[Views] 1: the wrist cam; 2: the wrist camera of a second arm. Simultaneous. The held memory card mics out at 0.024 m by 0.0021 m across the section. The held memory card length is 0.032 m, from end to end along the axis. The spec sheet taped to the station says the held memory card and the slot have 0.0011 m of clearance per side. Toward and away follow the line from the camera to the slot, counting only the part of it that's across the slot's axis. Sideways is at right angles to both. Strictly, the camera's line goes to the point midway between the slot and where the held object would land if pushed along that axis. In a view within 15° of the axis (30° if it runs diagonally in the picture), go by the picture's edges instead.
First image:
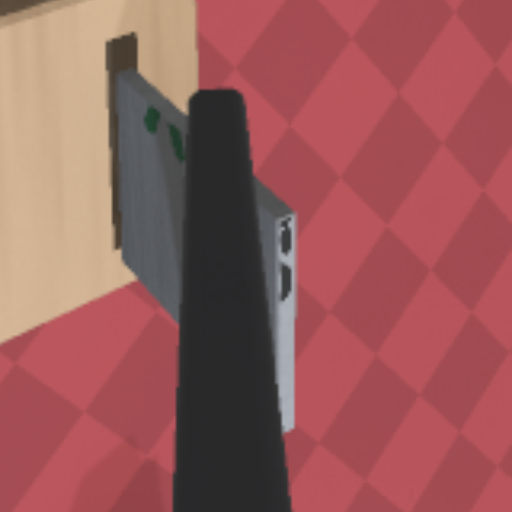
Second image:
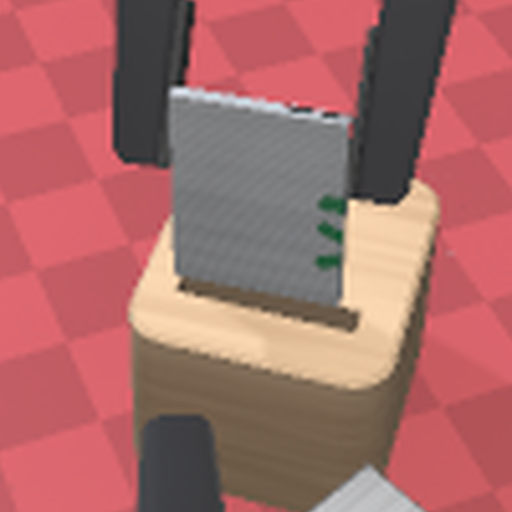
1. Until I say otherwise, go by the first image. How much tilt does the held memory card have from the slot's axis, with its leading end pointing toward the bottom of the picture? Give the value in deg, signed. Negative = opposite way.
-5
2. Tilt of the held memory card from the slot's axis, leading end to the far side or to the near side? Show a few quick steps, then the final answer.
If it were straight, the held memory card would be seen about 43° from end-on
It's seen about 42° from end-on
Its rear end leans 43 - 42 = 1° to the near side, so its leading end points to the far side
Answer: far side
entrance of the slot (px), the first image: (125, 142)
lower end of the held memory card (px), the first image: (126, 165)
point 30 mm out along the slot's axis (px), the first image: (293, 266)
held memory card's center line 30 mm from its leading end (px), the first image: (275, 315)
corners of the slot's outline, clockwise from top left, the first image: (105, 41), (136, 30), (144, 237), (113, 251)
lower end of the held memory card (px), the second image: (257, 286)
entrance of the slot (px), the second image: (268, 301)
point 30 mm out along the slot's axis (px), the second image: (275, 146)
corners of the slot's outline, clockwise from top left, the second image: (184, 269), (362, 311), (355, 333), (175, 290)
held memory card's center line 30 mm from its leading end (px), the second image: (259, 116)
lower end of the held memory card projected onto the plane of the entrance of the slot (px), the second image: (256, 293)
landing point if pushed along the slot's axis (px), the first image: (119, 159)
